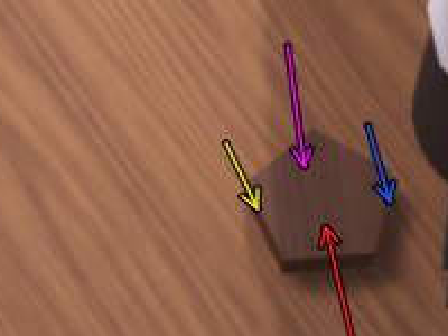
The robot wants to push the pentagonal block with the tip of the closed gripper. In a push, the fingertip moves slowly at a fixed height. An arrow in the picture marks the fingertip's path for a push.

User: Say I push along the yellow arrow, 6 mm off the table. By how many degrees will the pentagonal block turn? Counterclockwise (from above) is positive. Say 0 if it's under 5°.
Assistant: 27
